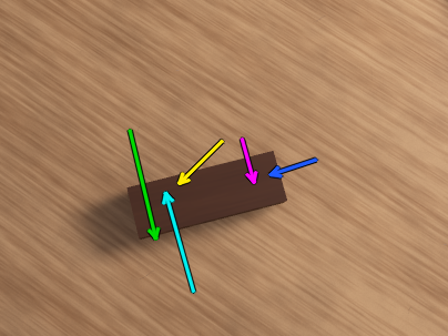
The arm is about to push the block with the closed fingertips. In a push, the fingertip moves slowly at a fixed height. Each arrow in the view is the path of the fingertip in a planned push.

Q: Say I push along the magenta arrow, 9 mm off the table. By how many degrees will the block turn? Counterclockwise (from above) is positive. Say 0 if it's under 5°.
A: -24
